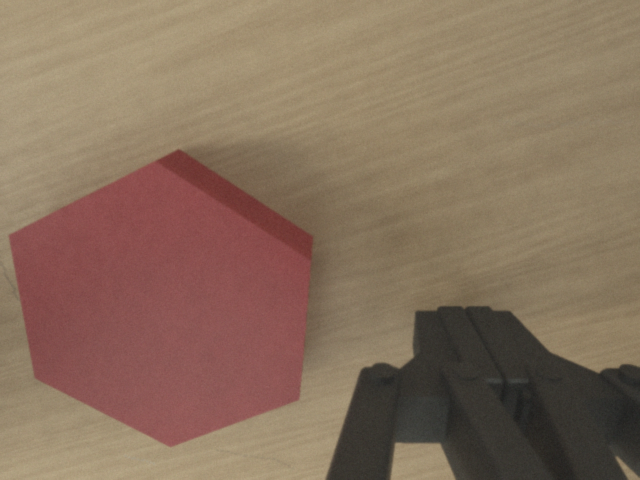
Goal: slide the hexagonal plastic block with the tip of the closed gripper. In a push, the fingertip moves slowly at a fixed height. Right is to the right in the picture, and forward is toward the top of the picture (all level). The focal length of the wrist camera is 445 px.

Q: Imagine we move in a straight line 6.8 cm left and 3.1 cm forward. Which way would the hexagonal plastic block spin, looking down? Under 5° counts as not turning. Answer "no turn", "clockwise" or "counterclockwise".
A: counterclockwise

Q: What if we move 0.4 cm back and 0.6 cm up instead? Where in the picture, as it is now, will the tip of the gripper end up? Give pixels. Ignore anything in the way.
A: (466, 357)

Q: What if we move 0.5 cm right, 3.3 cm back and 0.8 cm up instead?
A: (472, 457)
